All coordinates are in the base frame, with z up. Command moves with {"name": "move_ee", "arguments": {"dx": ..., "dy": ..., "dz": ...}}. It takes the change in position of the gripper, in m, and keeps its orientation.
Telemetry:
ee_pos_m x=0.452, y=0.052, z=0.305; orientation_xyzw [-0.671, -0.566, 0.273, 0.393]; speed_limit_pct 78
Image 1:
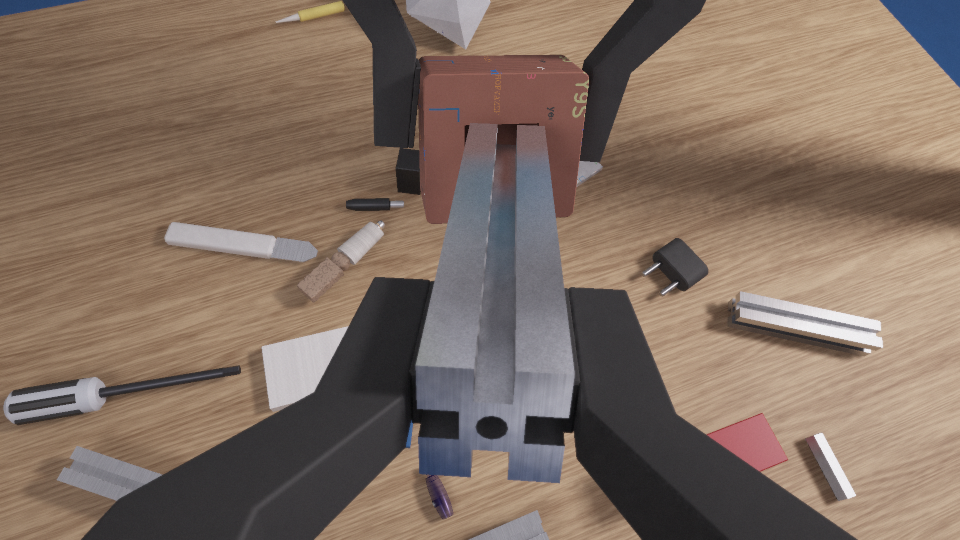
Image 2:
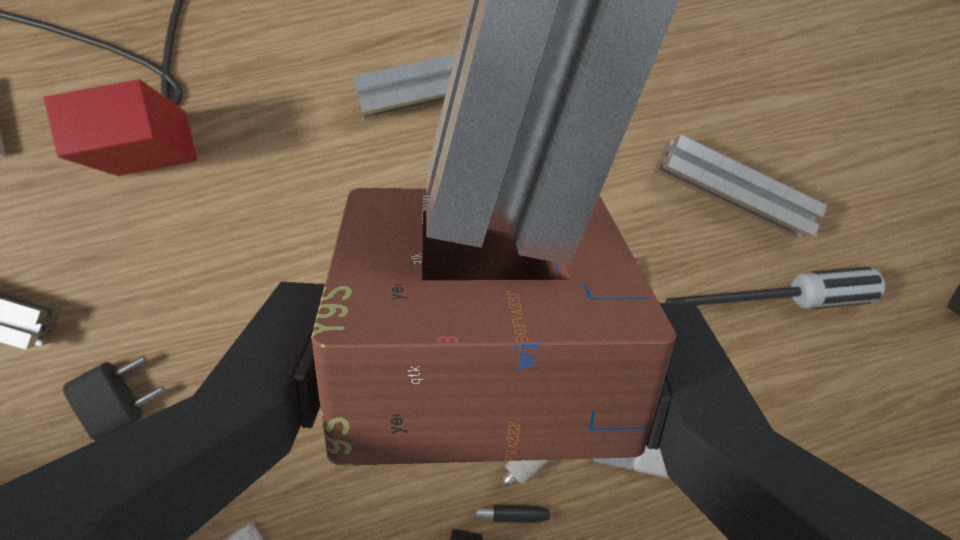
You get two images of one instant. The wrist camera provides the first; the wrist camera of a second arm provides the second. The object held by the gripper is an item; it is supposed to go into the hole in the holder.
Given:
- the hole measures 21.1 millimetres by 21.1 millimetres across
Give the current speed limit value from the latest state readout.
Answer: 78%
